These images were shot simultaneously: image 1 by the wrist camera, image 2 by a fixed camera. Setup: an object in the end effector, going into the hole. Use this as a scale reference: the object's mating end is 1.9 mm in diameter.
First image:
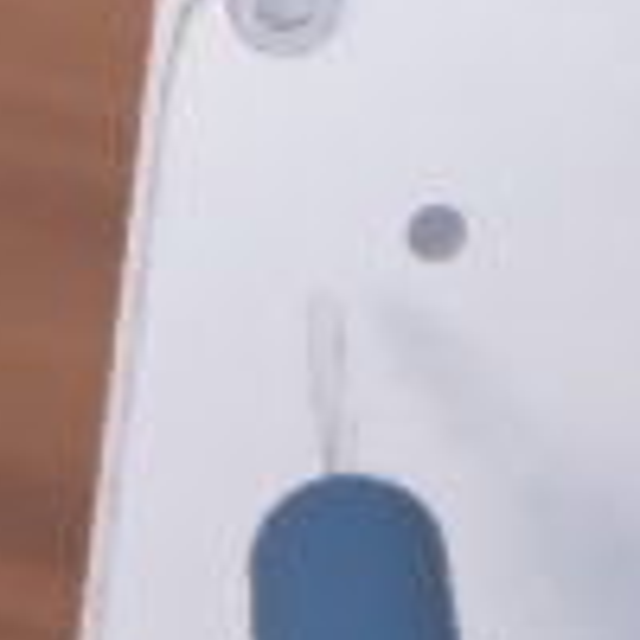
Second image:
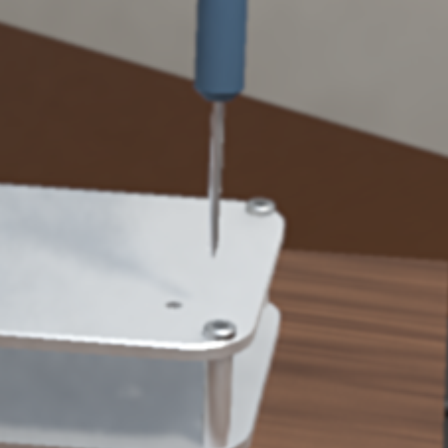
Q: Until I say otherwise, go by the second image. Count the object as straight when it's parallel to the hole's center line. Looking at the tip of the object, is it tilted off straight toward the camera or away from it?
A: Toward

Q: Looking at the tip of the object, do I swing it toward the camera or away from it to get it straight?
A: Away

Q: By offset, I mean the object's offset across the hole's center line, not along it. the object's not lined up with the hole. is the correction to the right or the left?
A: to the left
